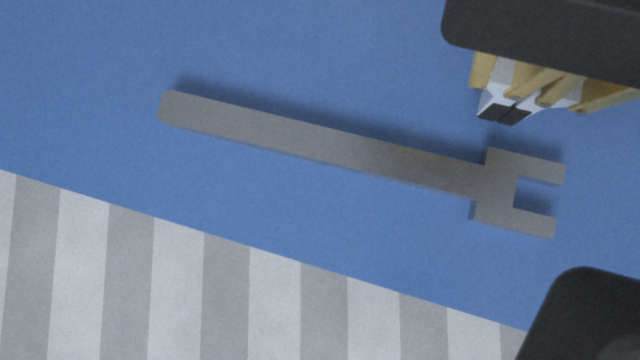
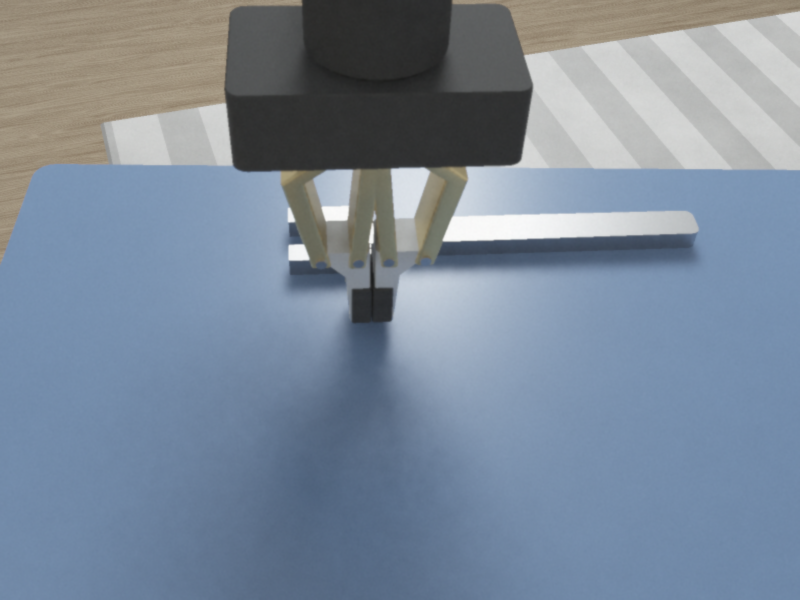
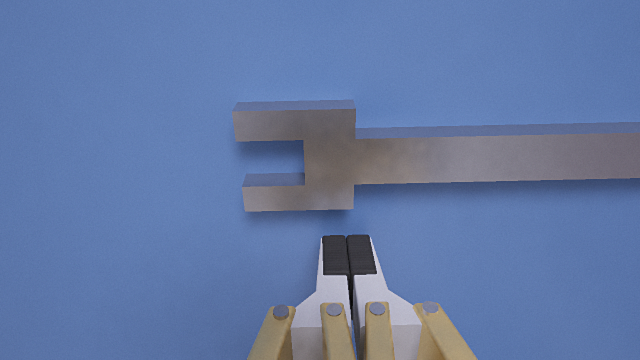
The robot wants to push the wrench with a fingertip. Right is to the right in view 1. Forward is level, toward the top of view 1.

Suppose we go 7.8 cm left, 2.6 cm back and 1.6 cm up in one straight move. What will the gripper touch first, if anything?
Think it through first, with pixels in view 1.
Path of the gripper's tip: (499, 100) to (342, 144)
Height above the table: 0.5 cm to 2.1 cm
Nothing is in the way.
Answer: Nothing
